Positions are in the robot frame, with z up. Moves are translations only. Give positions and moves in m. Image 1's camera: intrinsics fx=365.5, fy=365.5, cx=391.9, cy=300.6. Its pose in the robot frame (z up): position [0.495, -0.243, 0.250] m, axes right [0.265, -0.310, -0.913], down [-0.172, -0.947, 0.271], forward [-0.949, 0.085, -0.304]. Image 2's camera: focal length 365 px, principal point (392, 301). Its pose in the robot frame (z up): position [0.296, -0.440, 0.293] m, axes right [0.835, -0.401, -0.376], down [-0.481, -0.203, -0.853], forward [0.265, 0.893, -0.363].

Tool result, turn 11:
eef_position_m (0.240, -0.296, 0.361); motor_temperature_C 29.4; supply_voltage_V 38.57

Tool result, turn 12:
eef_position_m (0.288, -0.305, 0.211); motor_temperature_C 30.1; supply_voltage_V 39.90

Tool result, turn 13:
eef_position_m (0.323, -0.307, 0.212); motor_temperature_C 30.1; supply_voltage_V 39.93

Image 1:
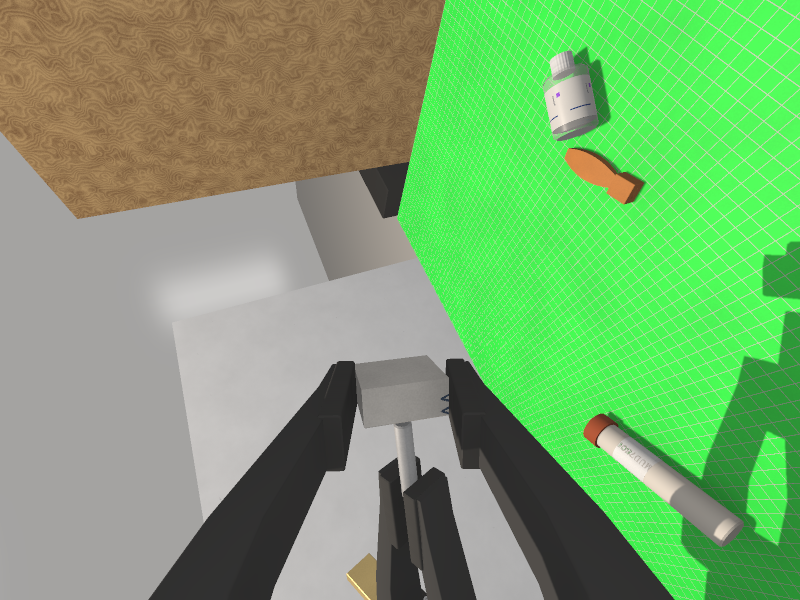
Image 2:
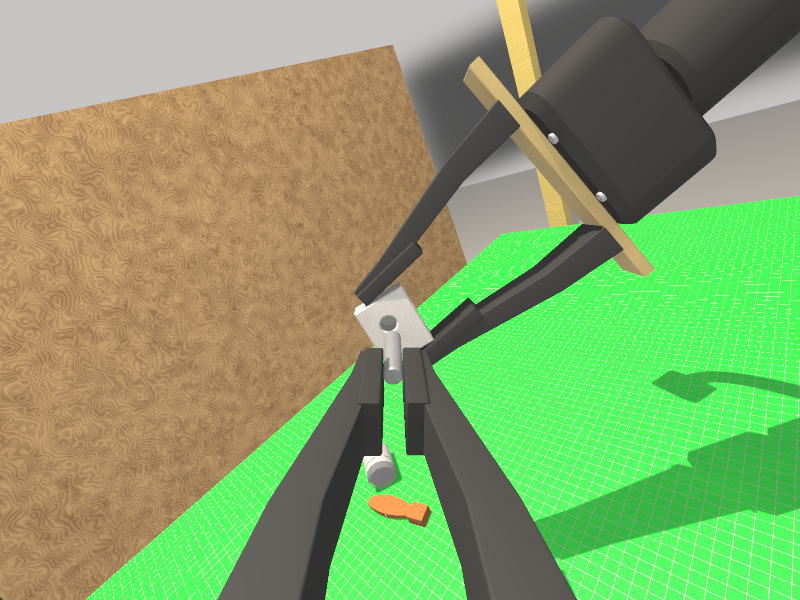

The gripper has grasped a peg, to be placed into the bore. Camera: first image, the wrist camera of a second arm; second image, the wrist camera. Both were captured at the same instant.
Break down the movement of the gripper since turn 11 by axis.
(0.083, -0.011, -0.149)
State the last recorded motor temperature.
30.1 C
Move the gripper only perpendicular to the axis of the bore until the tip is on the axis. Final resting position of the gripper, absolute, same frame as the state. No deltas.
(0.323, -0.306, 0.217)
